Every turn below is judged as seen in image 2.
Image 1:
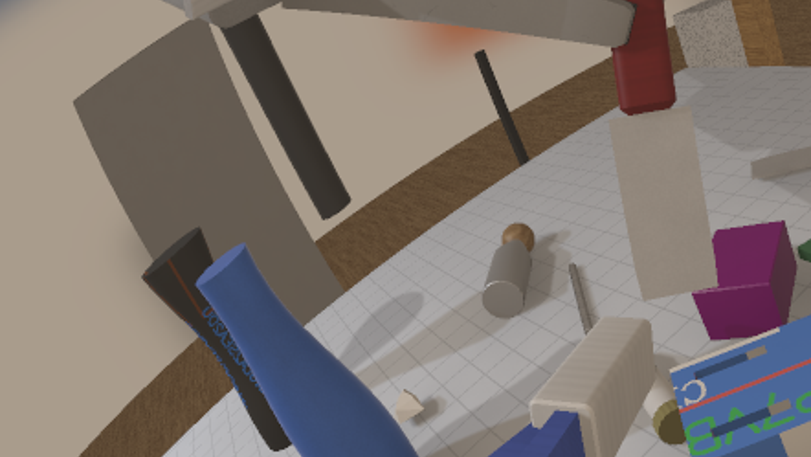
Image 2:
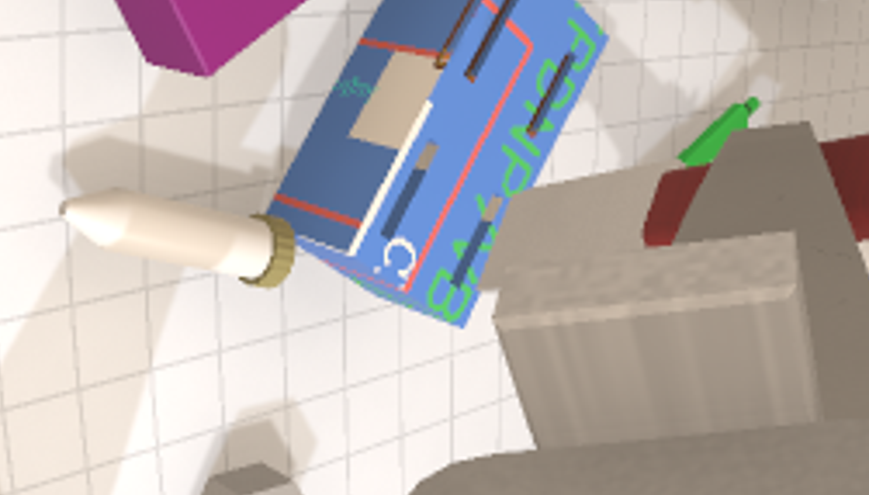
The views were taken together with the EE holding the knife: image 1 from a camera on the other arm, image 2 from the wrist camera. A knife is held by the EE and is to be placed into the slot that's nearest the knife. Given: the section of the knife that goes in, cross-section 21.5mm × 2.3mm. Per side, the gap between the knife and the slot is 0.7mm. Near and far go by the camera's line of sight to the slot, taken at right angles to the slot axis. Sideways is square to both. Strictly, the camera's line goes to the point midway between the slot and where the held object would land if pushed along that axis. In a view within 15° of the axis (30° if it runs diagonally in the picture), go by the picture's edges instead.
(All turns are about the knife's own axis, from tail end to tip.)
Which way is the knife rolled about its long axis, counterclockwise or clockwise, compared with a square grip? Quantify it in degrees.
Counterclockwise, 30 degrees
